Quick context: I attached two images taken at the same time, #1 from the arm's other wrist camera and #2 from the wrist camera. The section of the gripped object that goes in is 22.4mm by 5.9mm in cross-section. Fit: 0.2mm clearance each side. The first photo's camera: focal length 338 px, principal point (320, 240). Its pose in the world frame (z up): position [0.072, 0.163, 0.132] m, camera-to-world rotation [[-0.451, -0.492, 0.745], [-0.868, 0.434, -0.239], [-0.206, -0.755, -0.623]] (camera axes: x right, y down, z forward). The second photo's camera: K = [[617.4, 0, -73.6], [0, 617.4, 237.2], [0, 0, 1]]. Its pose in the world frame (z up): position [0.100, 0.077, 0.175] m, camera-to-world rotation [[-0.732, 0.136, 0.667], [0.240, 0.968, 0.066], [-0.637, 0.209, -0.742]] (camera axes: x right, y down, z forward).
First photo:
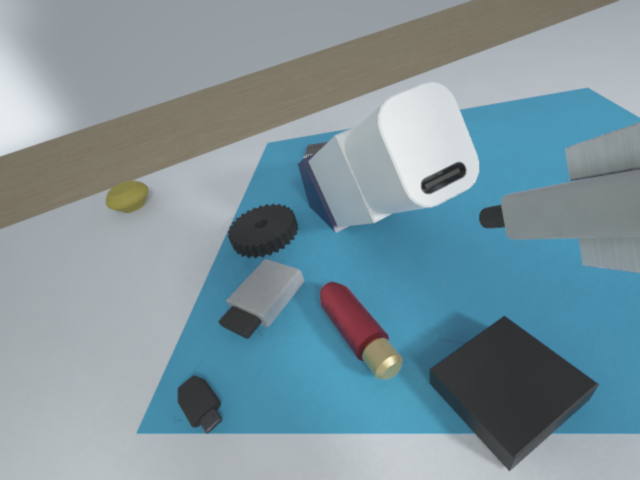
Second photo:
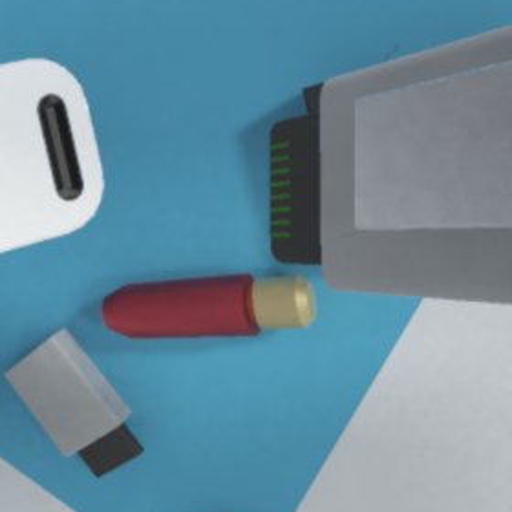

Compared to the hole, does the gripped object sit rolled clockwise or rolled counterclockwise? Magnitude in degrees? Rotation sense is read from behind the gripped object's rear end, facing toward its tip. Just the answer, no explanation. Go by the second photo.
Clockwise, 14°
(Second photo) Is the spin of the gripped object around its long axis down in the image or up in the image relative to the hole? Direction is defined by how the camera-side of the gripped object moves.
Up
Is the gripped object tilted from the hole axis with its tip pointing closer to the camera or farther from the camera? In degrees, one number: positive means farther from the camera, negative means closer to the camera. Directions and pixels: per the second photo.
1
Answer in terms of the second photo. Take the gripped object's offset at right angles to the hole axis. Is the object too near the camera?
No
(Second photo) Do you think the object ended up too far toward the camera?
No
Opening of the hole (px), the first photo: (443, 177)
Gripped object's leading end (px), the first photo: (510, 212)
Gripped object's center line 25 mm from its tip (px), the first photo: (607, 201)
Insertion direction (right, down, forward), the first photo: [-0.27, 0.00, 0.96]
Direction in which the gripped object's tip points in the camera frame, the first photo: [-0.27, 0.02, 0.96]
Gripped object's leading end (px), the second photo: (284, 192)
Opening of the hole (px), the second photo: (60, 147)
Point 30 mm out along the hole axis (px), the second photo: (145, 122)
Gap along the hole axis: 42.9 mm
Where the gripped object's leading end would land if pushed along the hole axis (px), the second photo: (125, 205)
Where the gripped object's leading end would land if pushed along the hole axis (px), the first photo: (424, 221)
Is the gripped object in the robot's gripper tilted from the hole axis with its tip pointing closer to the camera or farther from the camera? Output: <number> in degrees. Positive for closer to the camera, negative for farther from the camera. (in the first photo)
1
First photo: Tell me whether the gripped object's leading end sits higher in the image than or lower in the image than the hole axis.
Lower
